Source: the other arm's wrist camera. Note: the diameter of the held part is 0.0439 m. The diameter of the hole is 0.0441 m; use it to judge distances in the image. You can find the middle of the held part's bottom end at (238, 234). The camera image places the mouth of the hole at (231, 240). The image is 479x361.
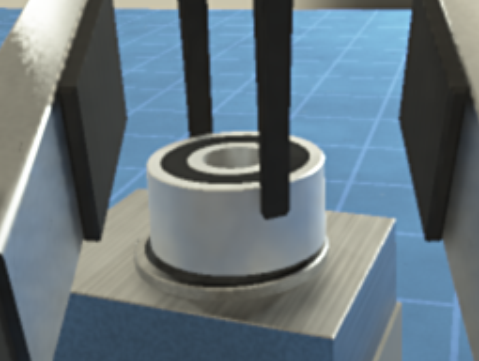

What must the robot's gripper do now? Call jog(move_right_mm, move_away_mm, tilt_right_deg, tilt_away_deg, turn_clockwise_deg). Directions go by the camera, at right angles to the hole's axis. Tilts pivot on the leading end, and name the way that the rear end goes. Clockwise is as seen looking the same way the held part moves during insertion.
jog(-1.9, 2.8, 0, 0, 0)

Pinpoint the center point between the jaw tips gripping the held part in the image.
(235, 184)

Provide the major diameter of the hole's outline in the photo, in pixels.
173 px

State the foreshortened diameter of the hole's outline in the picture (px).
75 px

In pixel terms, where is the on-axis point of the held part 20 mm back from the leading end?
(235, 157)

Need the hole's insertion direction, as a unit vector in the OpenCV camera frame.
[0.03, 0.99, 0.15]

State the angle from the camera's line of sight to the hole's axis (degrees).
65°

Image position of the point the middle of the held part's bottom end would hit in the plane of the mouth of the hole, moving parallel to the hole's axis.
(239, 245)
